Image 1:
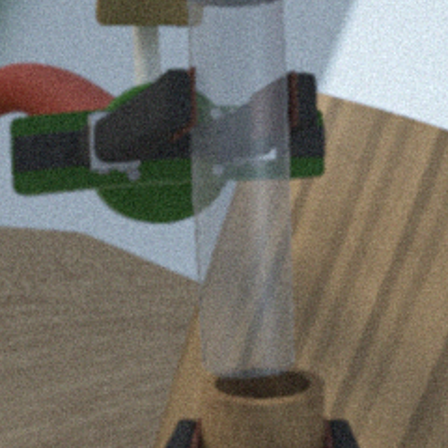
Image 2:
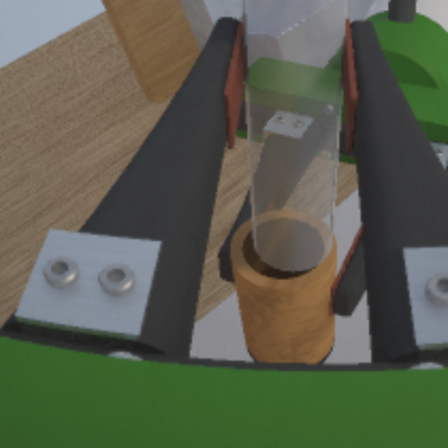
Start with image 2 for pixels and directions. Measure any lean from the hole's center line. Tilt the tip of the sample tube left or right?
Right

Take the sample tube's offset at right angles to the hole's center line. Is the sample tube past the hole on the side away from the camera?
No

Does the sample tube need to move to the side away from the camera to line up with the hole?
Yes

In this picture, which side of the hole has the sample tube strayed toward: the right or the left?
It has strayed toward the right.

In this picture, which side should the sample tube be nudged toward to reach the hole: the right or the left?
It should be nudged toward the left.
